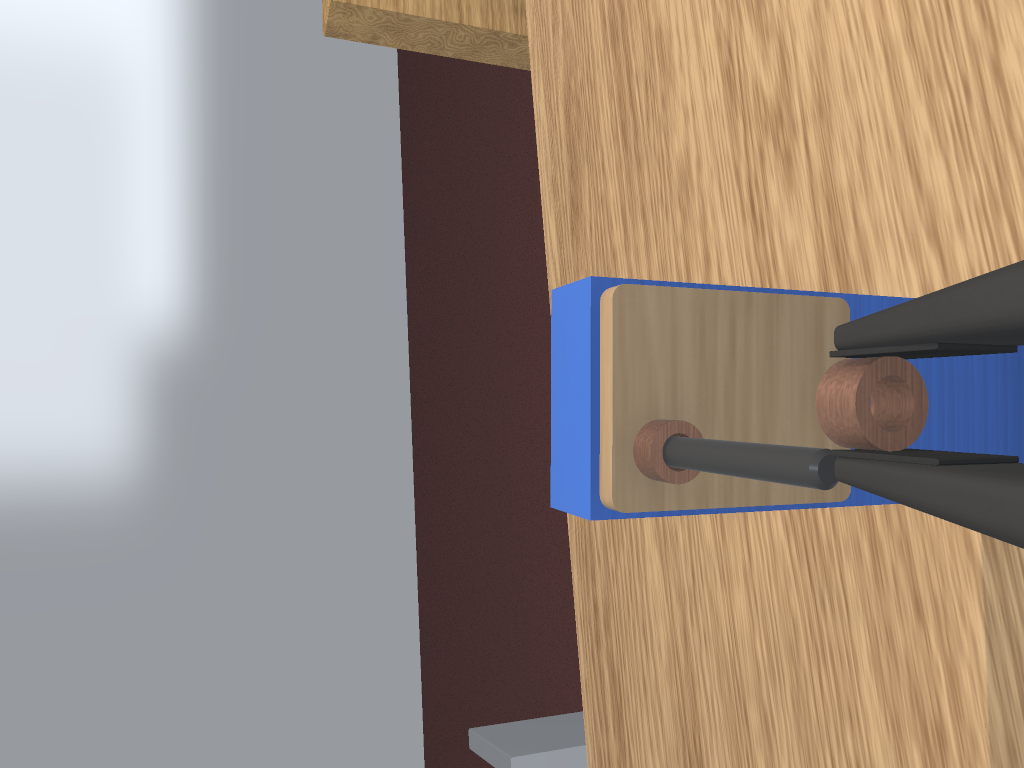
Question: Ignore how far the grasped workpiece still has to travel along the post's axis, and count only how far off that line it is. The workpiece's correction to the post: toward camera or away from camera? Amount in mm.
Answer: Away from camera, 1.8 mm.
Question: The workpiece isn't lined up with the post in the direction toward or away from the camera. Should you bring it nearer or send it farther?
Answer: Farther
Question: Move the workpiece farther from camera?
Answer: Yes
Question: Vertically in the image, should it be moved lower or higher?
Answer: Lower
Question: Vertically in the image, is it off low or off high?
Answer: High
